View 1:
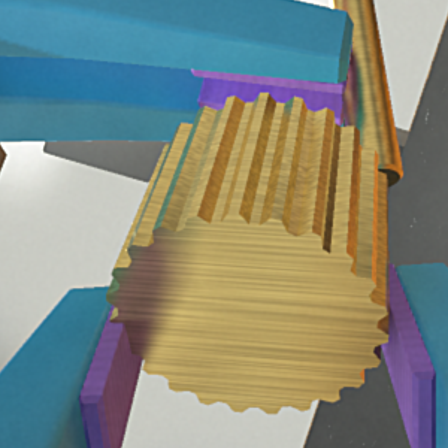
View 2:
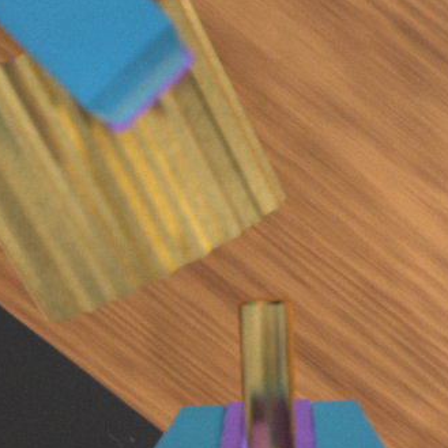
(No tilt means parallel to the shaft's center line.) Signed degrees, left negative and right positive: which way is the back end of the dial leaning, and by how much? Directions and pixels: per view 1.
-7°

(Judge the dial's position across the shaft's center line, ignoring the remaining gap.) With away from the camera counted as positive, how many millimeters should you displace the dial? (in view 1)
11.3 mm

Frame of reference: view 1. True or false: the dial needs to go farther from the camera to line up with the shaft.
True

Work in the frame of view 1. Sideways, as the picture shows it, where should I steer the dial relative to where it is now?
Further right

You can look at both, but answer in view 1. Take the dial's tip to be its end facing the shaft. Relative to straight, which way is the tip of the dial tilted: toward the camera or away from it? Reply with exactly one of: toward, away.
away

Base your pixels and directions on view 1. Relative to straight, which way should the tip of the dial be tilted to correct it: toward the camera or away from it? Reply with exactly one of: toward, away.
toward

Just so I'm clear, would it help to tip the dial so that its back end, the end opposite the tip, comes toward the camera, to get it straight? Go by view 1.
No
